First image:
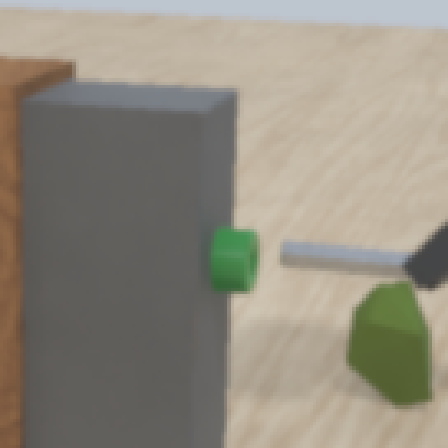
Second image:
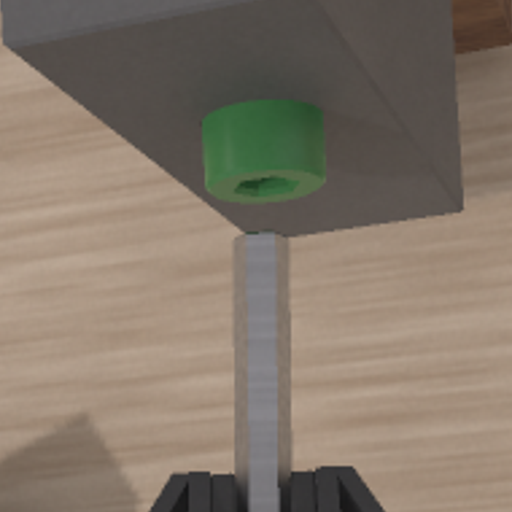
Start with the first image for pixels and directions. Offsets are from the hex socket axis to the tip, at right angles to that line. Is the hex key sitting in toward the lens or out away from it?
in

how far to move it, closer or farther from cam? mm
farther, 0.7 mm

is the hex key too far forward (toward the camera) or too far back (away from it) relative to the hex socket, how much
too far forward, 0.7 mm

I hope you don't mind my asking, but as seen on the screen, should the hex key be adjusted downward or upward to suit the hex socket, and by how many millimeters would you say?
Downward, 1.9 mm

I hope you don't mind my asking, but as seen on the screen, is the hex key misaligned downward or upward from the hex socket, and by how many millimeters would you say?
Upward, 1.9 mm

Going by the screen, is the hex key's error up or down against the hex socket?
The error is up on the screen.

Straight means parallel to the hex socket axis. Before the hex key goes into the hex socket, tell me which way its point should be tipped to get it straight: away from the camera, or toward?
Toward

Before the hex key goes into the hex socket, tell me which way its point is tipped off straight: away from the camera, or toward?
Away
